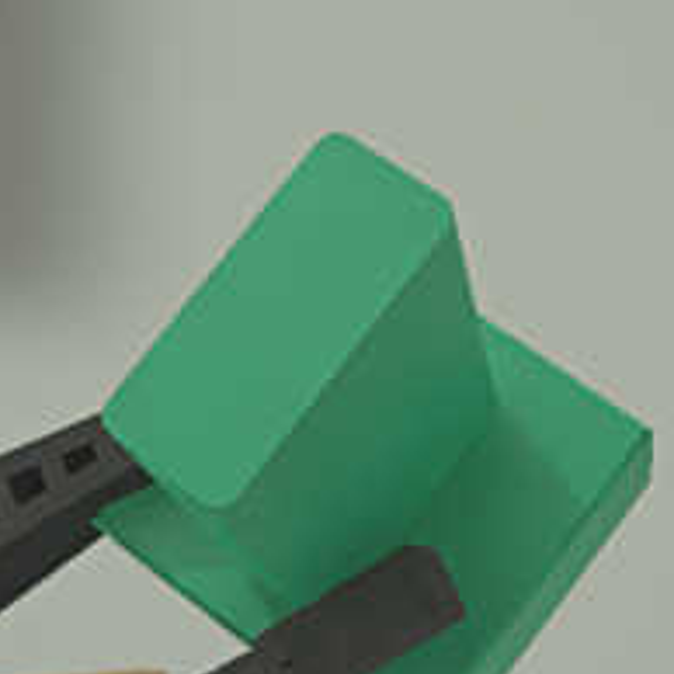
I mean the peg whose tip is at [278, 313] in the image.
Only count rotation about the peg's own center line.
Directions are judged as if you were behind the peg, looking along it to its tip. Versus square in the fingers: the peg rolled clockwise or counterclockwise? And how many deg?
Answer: Clockwise, 28°
